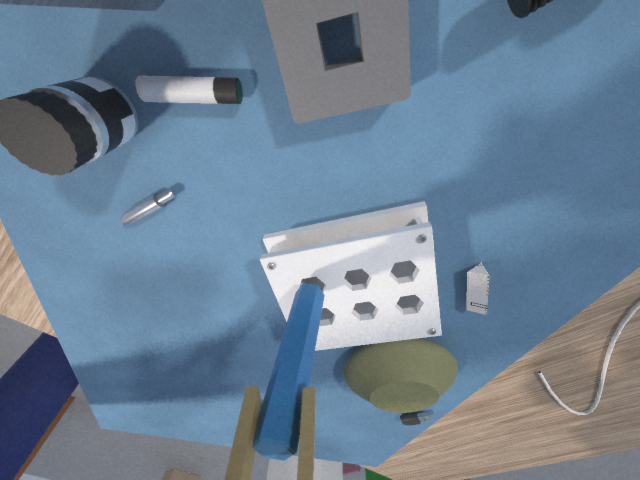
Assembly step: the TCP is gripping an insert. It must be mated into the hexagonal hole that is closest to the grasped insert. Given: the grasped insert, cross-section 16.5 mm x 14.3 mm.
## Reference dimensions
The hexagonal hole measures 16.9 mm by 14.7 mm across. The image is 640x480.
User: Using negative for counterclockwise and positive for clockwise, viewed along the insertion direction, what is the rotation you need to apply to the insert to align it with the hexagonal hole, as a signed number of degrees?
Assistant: -16°

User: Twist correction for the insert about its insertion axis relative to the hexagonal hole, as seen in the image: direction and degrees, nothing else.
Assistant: counterclockwise 16°

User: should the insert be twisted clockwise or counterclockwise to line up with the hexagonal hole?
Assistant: counterclockwise

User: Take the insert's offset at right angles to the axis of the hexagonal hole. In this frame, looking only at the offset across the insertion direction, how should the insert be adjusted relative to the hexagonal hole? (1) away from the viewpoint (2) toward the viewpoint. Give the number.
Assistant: 1

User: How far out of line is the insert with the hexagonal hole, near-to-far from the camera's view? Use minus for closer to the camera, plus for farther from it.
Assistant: -2.0 mm

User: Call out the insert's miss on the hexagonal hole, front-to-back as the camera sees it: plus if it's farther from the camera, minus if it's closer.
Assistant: -2.0 mm

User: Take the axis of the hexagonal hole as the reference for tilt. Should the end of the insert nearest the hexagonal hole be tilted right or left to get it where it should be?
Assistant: left

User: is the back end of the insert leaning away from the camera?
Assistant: yes

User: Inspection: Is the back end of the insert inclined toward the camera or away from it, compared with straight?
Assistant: The back end is inclined 4° away from the camera.
